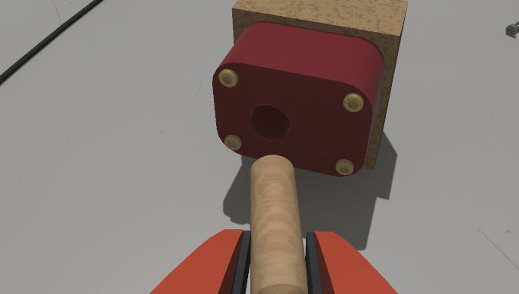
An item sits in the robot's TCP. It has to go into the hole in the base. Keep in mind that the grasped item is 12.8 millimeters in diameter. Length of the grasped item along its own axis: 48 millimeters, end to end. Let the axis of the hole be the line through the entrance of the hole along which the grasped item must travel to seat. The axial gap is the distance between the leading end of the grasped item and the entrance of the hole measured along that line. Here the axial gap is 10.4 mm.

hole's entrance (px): (268, 124)
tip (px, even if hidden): (272, 169)
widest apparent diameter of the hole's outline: 44 px
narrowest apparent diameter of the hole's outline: 31 px
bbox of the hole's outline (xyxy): [248, 106, 289, 140]
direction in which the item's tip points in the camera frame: [-0.07, -0.55, 0.83]
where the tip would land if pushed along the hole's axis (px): (282, 146)
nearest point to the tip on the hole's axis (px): (257, 147)
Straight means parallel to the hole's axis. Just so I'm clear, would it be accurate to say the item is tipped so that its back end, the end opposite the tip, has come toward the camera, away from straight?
Yes
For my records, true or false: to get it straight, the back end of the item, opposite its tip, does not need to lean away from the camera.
False
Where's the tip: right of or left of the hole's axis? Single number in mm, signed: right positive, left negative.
+6.5
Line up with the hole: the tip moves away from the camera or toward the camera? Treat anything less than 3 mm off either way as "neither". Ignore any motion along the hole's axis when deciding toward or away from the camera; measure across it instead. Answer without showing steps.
toward
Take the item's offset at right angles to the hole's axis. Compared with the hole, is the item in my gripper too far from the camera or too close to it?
It's too far from the camera.
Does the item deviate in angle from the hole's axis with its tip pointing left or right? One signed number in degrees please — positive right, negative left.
-16
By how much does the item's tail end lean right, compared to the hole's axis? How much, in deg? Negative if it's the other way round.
+16
